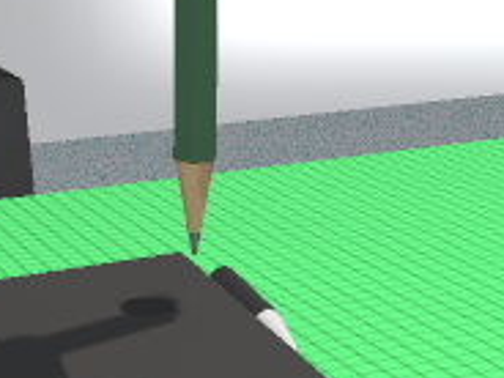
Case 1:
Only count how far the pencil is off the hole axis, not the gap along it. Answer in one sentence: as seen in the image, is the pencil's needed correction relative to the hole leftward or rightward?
Its needed correction is leftward.
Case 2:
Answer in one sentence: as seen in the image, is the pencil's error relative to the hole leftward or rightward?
Its error is rightward.
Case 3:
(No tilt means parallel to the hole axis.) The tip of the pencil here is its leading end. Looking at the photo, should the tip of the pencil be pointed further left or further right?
It should be pointed further right.
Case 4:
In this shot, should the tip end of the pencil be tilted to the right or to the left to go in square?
It should be tilted to the right.
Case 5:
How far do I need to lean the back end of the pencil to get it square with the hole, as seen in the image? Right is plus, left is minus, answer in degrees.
-2°
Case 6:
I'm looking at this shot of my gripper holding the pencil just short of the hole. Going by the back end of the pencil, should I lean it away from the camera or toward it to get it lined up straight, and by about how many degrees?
Toward the camera, 3°
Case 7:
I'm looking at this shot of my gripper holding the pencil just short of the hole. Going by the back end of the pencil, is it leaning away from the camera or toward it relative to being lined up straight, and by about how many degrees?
Away from the camera, 3°
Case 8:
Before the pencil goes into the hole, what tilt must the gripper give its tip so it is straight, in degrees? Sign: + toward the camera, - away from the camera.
-3°
